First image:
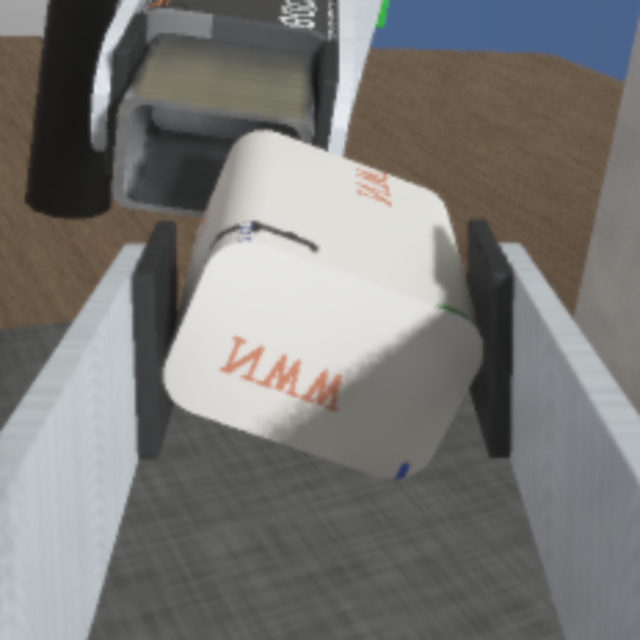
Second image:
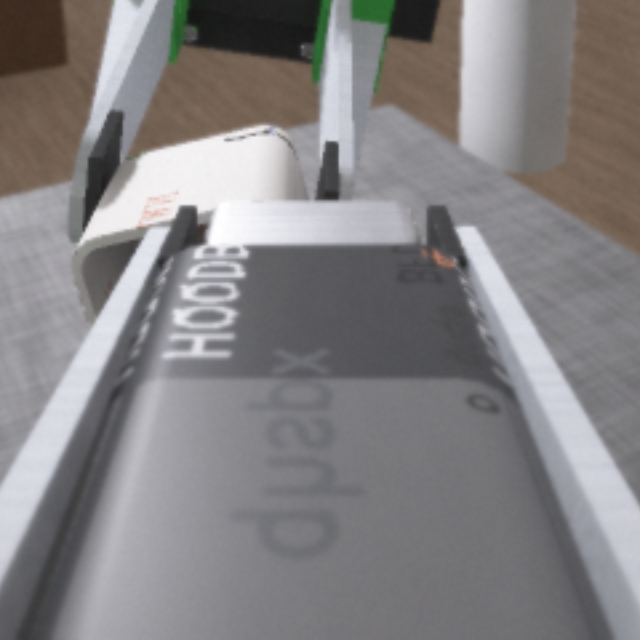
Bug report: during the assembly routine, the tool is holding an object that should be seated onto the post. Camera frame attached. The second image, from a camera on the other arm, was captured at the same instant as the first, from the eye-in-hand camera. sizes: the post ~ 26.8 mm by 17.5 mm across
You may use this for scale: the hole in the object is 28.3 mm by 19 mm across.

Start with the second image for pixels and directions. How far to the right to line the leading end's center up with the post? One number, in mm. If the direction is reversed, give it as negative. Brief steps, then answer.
Leading end at (193, 292), post at (312, 264)
Gap along the axis ≈ 3.7 mm
Pushed straight on, it lands at (190, 303)
Its miss has a component of 115.2 px to the left
Scale that way ≈ 7.5 px/mm
Offset = 115.2 / 7.5 = 15.4 mm
Answer: 15.4

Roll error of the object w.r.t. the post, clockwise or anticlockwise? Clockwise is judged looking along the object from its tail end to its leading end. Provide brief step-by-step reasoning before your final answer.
Across its leading end, its midline runs from (84, 316) to (304, 266)
Matched to the post, that would run from (79, 292) to (307, 291)
So it's rolled about 14° clockwise
Answer: Clockwise

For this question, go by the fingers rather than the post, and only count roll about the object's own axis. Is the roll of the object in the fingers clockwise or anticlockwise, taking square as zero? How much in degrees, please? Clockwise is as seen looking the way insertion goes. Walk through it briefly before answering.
Across its leading end, its midline runs from (84, 316) to (304, 266)
Square in the fingers, that would run from (80, 276) to (306, 307)
So it's rolled about 23° clockwise
Answer: 23° clockwise

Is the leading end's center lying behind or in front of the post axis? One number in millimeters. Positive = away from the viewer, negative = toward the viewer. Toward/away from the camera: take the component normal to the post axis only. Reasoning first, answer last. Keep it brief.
The second image: leading end at (193, 292), post at (312, 264)
The first image: leading end at (321, 228), post at (210, 164)
Let g be the gap along the axis, d the offset away from the second image's camera, and s the offset to the right in the second image
s ≈ -15.4 mm
In the second image it looks -3.6 mm out along the axis: 0.39 g - 0.91 d - 0.14 s = -3.6
In the first image it looks 5.1 mm out along the axis: 0.49 g + 0.84 d + 0.22 s = 5.1
Solving: g = 3.7 mm, d = 7.9 mm
Answer: 7.9

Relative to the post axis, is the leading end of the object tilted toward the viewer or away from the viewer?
Away

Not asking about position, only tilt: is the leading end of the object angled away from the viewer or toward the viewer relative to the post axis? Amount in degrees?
5° away

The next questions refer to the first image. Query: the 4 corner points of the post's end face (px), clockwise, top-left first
(119, 94), (315, 121), (297, 231), (110, 205)

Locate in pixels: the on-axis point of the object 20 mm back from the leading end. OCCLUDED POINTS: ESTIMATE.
(322, 309)

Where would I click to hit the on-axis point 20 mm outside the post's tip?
(190, 245)

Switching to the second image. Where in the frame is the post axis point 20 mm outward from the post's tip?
(312, 212)

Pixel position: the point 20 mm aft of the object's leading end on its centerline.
(207, 228)

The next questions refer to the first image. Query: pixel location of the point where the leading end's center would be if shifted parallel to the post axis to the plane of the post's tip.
(321, 214)

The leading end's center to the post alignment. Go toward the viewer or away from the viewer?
Toward
